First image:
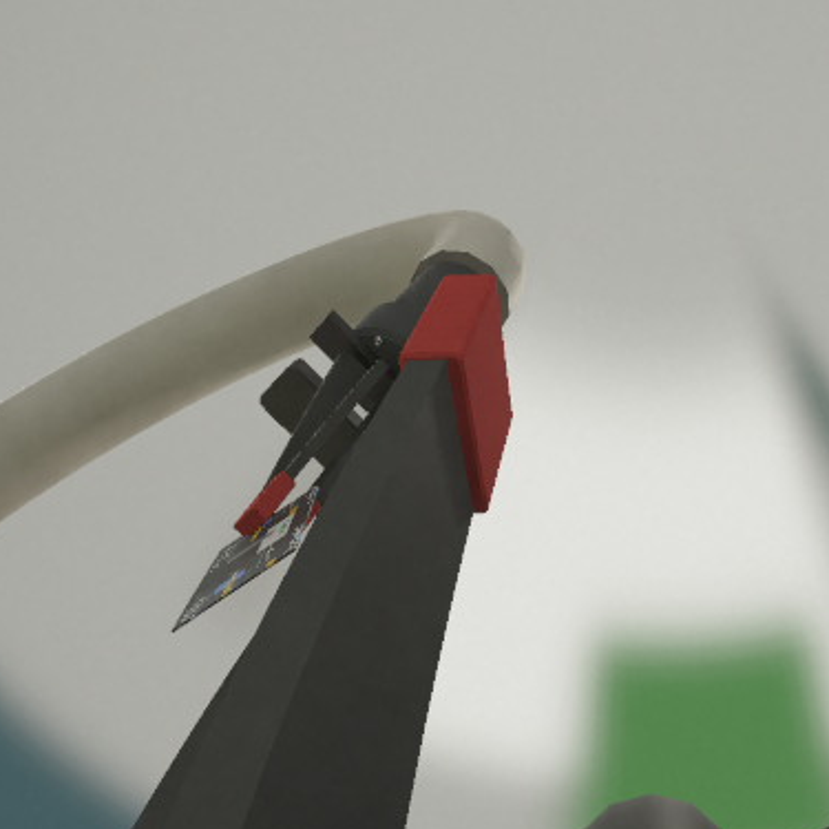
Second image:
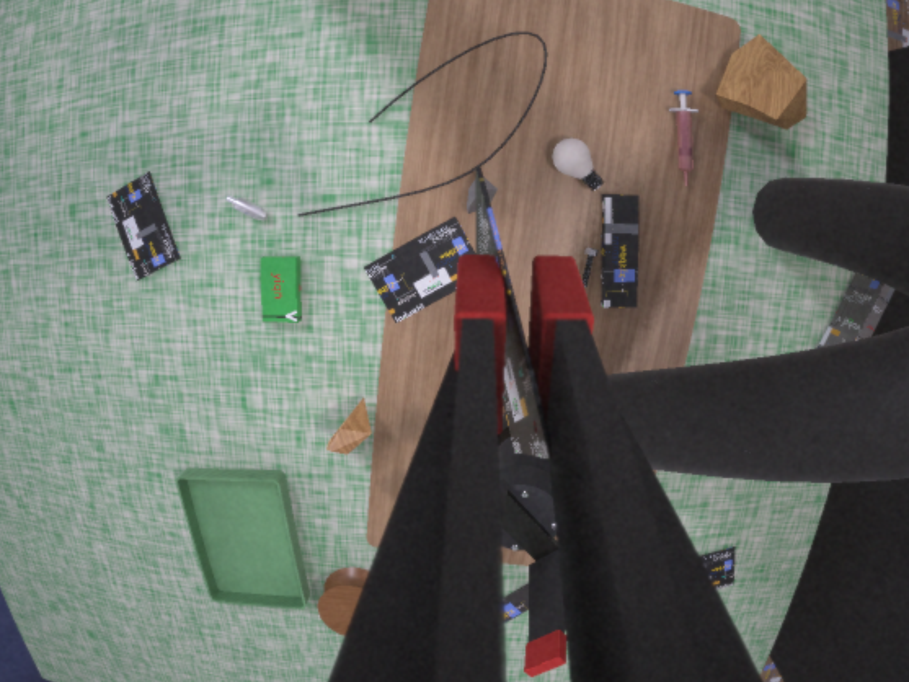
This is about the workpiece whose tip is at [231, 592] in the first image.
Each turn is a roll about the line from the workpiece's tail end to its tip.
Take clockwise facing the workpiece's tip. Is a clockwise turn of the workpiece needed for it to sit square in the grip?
no
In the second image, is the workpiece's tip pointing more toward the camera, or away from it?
away
